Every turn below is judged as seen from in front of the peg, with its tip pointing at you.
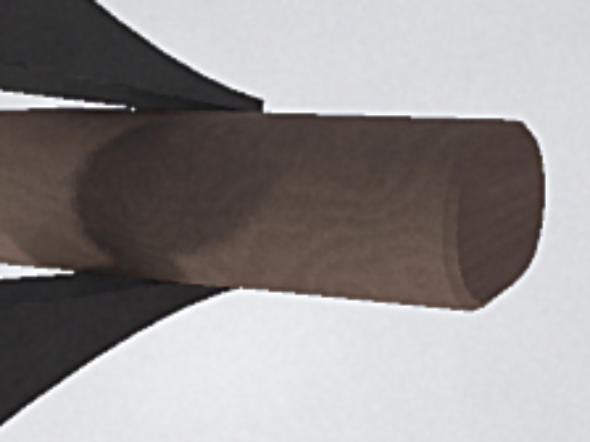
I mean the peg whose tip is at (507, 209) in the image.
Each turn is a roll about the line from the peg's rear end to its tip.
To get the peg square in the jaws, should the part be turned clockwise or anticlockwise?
Clockwise
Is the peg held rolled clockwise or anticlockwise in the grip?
Anticlockwise
